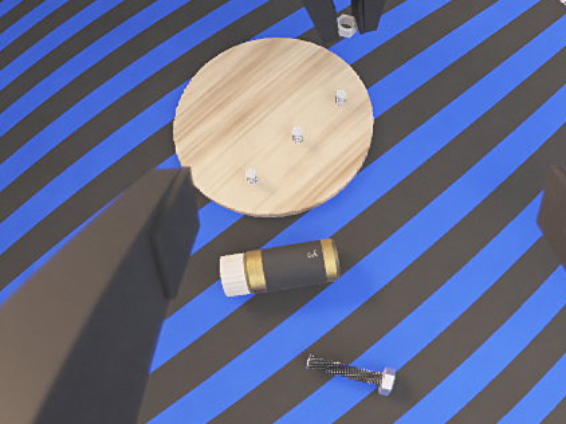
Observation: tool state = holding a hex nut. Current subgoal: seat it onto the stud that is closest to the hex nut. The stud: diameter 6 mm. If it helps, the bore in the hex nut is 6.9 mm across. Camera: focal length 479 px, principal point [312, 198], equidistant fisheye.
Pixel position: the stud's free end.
[340, 92]

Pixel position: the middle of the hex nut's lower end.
[345, 29]

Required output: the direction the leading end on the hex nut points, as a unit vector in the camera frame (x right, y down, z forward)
[-0.11, 0.29, 0.95]

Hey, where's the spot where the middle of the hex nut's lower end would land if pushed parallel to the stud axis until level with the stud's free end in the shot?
[340, 92]
